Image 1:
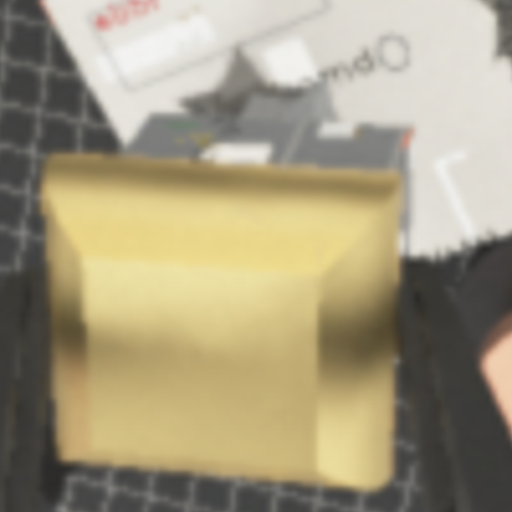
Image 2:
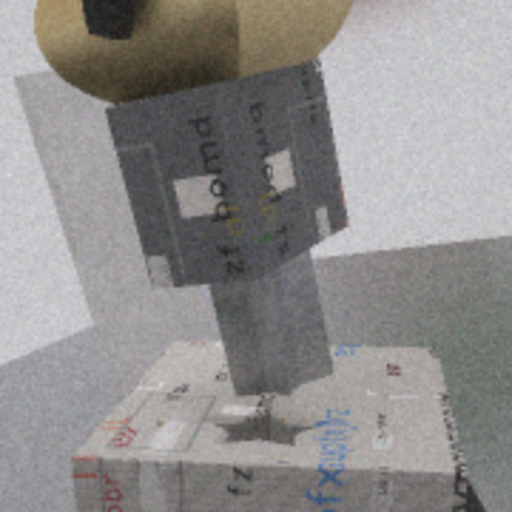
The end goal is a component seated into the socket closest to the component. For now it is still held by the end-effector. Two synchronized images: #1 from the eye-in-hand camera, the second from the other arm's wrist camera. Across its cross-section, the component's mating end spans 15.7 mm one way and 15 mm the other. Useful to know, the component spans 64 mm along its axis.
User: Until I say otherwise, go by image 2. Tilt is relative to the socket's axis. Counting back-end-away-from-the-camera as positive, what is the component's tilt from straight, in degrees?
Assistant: -3 degrees
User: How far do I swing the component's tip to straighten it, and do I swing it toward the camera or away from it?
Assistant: 3°, toward the camera
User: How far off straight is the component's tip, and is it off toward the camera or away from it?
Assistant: 3°, away from the camera
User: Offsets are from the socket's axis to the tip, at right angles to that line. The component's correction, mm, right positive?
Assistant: -3.1 mm
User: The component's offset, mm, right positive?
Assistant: 3.1 mm
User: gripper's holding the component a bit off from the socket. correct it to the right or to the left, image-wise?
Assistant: to the left
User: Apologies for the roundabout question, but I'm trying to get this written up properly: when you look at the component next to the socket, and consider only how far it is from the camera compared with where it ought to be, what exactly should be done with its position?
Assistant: Move it closer to the camera
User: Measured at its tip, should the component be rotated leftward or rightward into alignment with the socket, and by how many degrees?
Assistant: Leftward, 12°
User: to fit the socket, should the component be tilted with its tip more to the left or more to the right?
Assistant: left
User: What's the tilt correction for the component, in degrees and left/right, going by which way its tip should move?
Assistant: 12° left
